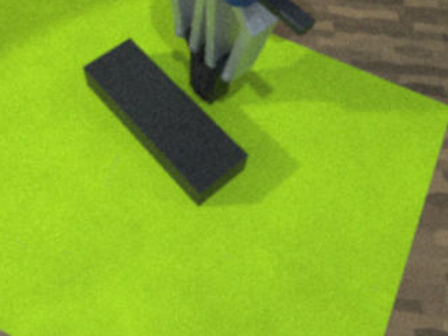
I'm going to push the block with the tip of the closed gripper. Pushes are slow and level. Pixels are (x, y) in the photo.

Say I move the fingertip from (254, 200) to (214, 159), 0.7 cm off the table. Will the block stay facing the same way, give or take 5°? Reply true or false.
true
